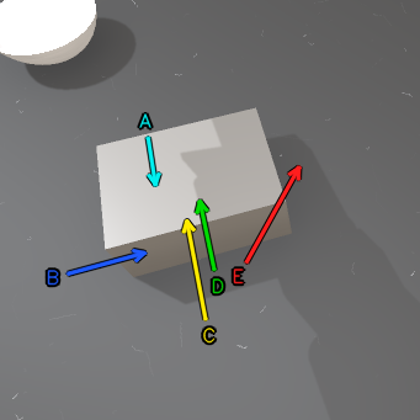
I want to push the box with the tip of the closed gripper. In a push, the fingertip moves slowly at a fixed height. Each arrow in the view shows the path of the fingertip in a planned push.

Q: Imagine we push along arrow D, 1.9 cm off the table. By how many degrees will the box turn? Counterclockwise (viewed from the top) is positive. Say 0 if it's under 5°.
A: 0
